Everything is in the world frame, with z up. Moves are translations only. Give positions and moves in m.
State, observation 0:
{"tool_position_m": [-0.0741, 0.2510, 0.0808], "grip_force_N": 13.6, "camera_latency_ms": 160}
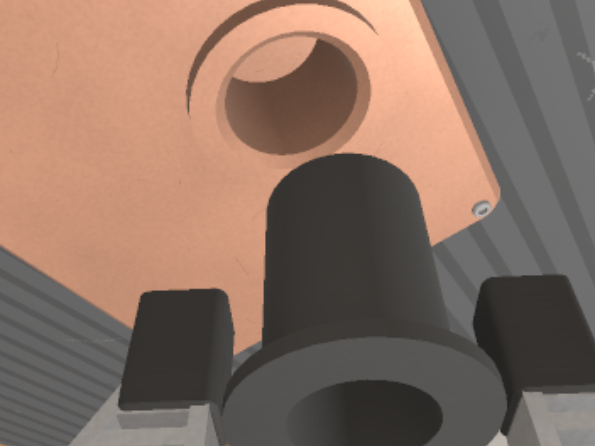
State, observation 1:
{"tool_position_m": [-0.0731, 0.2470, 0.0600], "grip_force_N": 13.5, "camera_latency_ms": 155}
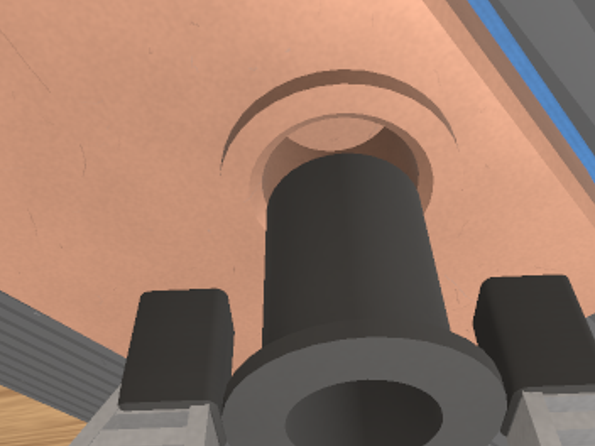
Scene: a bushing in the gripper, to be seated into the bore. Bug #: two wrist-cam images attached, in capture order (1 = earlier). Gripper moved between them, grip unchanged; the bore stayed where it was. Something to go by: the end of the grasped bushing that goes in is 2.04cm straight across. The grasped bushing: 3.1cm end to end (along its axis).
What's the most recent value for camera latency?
155 ms
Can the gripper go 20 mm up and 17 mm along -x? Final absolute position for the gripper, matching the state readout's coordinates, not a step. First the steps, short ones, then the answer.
Now at [-0.0731, 0.2470, 0.0600]
Move by [-0.0170, 0.0000, 0.0200]
x: -0.0731 - 0.0170 = -0.0901
y: 0.2470 + 0.0000 = 0.2470
z: 0.0600 + 0.0200 = 0.0800
Answer: [-0.0901, 0.2470, 0.0800]
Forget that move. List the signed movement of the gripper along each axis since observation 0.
[0.0010, -0.0040, -0.0208]
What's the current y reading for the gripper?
0.2470
